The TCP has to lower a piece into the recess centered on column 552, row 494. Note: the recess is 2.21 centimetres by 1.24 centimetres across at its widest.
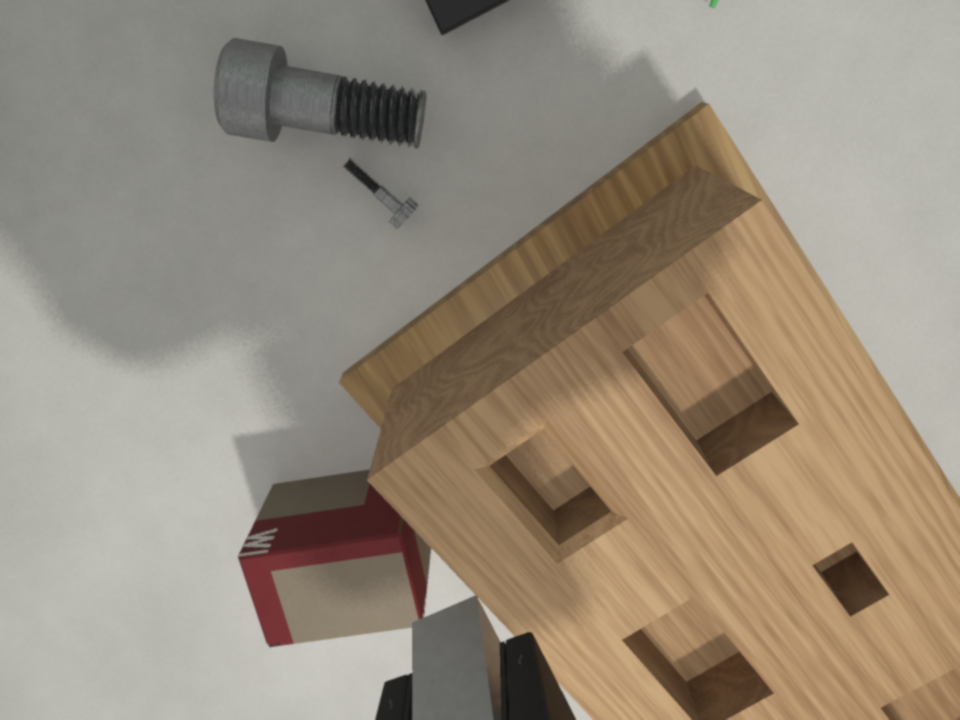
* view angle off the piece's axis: 38°
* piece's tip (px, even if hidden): (470, 654)
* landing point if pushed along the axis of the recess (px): (472, 565)
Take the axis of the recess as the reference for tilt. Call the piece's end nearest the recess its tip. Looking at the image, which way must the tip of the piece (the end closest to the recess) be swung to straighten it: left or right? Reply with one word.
right
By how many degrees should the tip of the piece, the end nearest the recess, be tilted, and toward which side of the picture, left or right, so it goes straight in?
5° to the right
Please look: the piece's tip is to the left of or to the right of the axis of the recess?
left
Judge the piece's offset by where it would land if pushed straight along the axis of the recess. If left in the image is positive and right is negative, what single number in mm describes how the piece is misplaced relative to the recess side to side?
+16 mm
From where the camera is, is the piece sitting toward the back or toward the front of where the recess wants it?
back
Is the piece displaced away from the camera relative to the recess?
Yes
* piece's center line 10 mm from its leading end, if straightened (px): (469, 700)
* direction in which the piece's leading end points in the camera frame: [-0.09, -0.30, 0.95]
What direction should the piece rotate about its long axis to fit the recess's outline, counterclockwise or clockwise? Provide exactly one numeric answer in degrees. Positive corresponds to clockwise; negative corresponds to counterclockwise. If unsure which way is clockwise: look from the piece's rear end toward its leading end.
-14
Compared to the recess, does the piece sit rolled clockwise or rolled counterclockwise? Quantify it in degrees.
clockwise, 14°
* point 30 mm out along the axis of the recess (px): (568, 597)
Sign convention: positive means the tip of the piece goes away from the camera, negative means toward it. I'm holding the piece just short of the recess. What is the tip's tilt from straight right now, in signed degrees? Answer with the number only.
4
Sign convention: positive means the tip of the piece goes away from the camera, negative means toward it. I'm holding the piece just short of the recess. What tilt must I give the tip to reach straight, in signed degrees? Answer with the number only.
-4
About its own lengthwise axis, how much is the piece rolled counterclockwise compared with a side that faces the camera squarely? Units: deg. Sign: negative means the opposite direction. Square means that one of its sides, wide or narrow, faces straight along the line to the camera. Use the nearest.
+19
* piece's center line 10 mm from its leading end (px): (474, 696)
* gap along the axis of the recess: 24 mm
